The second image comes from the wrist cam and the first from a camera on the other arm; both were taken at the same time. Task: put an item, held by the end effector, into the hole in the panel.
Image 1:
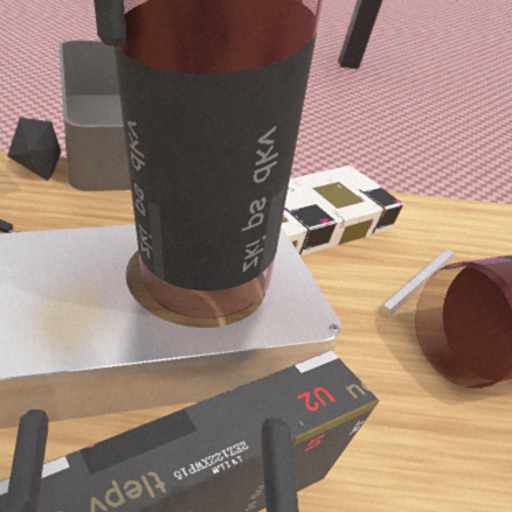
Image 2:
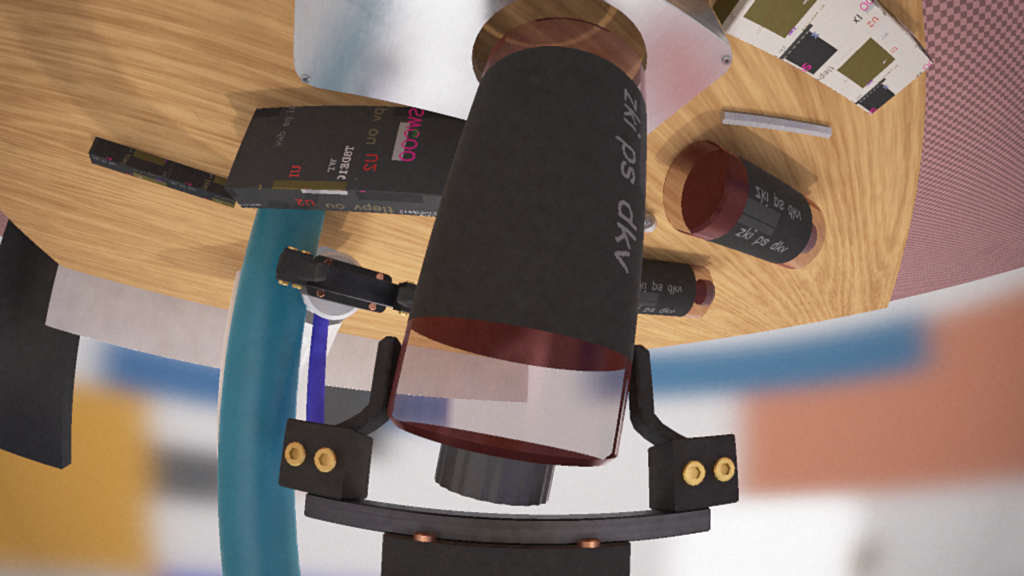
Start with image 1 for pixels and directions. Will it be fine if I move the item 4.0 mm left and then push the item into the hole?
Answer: Not yet. Swing the item's back end 6 deg right and 6 deg farther from the camera, pivoting on its leading end. Then make that move, and guide it straight in.
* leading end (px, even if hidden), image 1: (205, 271)
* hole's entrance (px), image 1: (195, 276)
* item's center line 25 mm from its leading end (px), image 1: (207, 227)
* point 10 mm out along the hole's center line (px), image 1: (198, 259)
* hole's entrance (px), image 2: (559, 64)
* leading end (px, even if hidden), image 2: (566, 78)
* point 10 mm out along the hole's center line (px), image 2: (560, 82)
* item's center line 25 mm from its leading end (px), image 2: (558, 127)
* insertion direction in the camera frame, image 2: [0.04, -0.96, 0.28]
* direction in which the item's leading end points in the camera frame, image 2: [0.19, -0.94, 0.28]
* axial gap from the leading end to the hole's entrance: 4.2 mm
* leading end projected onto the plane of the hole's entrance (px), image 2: (565, 71)
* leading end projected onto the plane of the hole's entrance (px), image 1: (204, 278)
